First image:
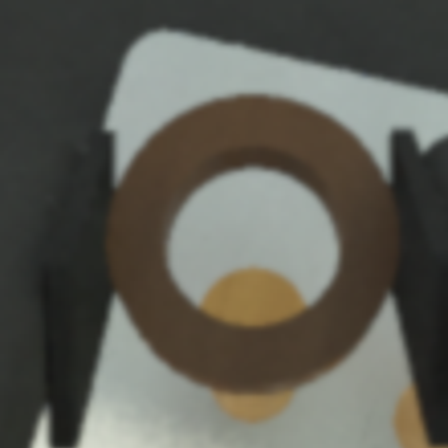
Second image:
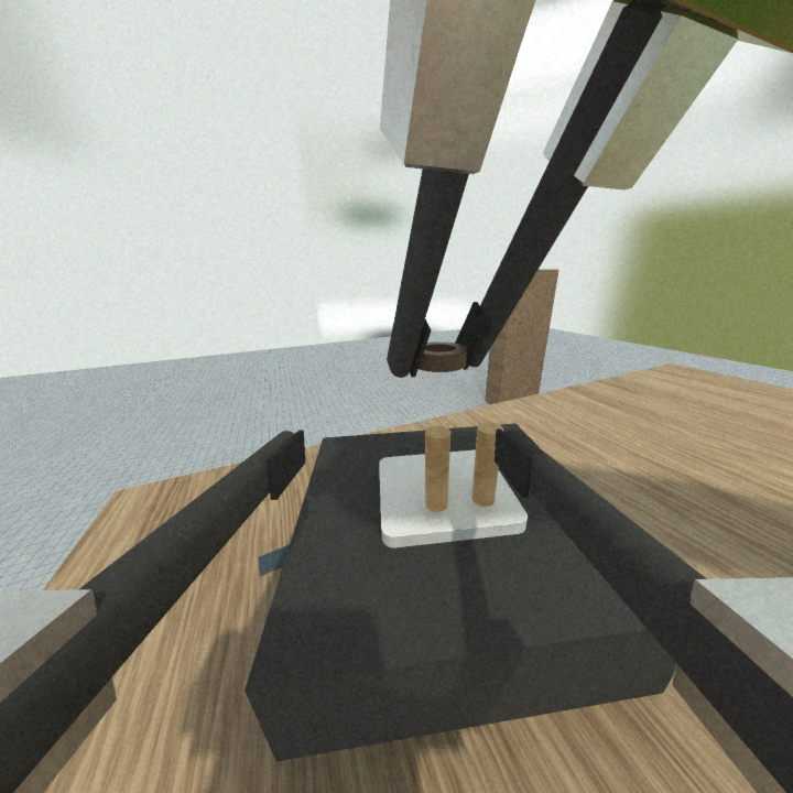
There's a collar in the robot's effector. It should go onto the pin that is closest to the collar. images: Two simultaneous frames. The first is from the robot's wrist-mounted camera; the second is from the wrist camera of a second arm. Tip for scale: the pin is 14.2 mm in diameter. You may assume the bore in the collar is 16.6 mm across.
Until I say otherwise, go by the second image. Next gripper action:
It's lined up and straight, so guide it straight on.
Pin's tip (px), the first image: [253, 324]
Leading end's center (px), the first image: [253, 252]
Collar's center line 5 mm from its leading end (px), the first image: [253, 241]
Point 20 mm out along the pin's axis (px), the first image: [253, 295]
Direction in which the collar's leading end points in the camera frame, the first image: [-0.02, 0.41, 0.91]
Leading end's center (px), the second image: [438, 364]
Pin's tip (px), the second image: [438, 431]
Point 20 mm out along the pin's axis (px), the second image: [438, 399]
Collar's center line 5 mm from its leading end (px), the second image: [439, 354]
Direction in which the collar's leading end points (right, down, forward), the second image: [0.02, 0.92, 0.38]
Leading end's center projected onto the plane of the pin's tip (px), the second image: [437, 431]
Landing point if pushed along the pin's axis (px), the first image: [253, 317]
